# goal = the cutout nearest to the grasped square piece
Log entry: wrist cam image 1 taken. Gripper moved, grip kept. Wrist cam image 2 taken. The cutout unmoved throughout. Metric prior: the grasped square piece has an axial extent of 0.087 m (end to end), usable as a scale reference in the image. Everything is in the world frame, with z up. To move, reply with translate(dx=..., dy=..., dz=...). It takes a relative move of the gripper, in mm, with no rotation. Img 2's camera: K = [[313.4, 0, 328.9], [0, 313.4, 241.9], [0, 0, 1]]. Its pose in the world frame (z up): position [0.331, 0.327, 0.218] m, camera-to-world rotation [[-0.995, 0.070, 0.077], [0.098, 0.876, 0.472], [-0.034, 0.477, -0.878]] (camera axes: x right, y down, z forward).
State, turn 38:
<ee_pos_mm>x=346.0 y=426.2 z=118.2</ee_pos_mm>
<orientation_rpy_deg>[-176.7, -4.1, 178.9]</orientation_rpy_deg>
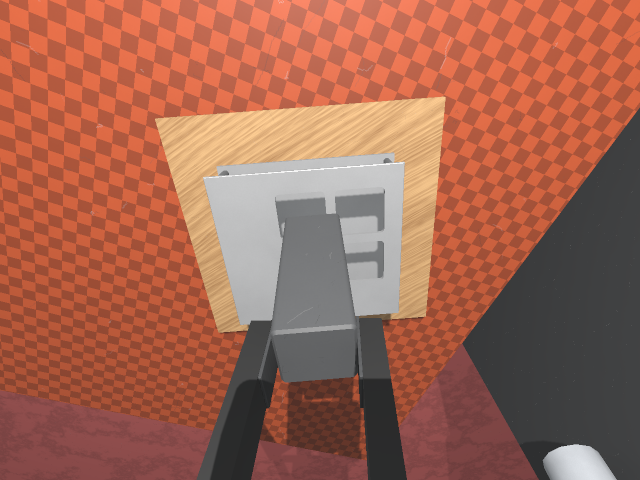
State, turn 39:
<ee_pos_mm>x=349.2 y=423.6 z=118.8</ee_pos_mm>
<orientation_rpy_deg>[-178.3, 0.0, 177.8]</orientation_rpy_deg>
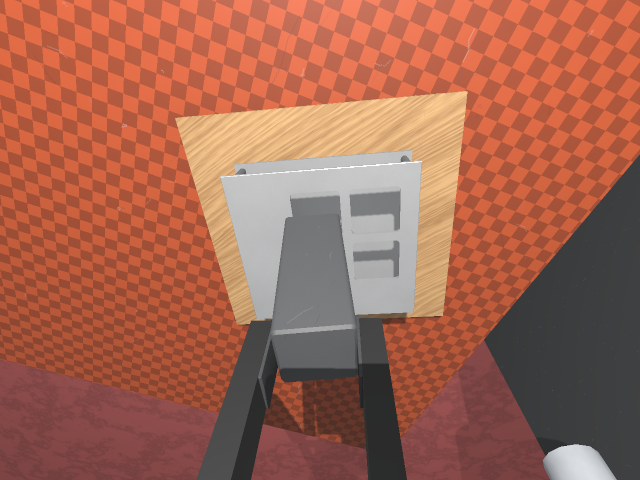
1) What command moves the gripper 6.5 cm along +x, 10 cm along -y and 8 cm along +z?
translate(dx=65.0, dy=-100.0, dz=80.0)
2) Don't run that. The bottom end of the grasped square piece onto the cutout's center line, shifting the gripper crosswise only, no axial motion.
translate(dx=-0.2, dy=-3.8, dz=0.0)
